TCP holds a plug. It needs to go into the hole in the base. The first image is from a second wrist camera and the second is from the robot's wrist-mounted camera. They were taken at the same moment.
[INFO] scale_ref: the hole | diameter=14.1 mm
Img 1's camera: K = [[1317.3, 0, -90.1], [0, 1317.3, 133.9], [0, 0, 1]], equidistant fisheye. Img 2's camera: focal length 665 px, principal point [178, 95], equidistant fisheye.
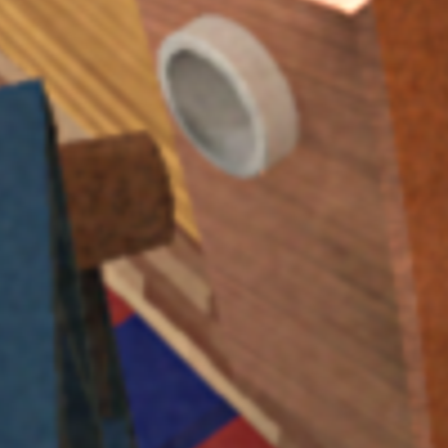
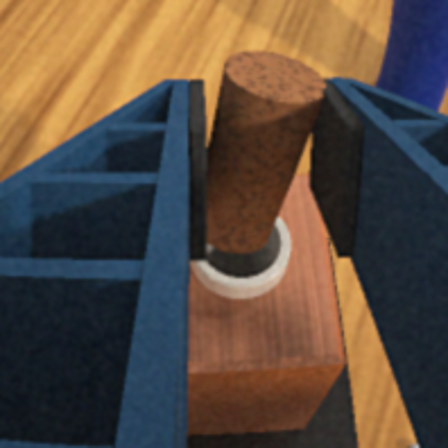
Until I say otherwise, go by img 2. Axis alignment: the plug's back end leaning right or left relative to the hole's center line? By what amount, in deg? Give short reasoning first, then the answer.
Leading end at [231, 226]
20 mm back along its center line: [263, 120]
If it were straight, that would be at [237, 150]
The difference has a component of 23.0 px right
At about 7.37 px/mm, that's 23.0 / 7.37 = 3.1 mm
Its back end leans asin(3.1 / 20) = 9° that way, so its leading end points left
Final answer: 9° right

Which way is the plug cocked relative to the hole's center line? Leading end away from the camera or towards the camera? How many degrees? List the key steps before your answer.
If it were straight, the plug would be seen about 30° from end-on
It's seen about 50° from end-on
Its back end leans 50 - 30 = 20° away from the camera, so its leading end points towards the camera
Final answer: 20° towards

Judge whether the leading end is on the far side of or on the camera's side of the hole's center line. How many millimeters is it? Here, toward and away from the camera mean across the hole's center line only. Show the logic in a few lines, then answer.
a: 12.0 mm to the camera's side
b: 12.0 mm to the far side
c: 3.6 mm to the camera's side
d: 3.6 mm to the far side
Img 2: leading end at [231, 226], hole at [240, 241]
Img 1: leading end at [155, 187], hole at [209, 108]
Let g be the gap along the axis, d the offset away from img 2's camera, and s the offset to the right in img 2
s ≈ -1.6 mm
In img 2 it looks 2.2 mm out along the axis: 0.49 g + 0.87 d + 0.01 s = 2.2
In img 1 it looks 9.0 mm out along the axis: 0.89 g + 0.33 d - 0.33 s = 9.0
Solving: g = 10.8 mm, d = -3.6 mm
Final answer: c
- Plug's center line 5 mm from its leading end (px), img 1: [108, 198]
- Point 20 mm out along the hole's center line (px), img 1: [61, 205]
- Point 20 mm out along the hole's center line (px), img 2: [247, 176]
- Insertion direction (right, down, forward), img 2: [0.03, 0.66, 0.75]
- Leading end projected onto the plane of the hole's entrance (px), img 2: [229, 259]
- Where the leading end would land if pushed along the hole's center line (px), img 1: [233, 134]

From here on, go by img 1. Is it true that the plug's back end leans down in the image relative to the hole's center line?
No
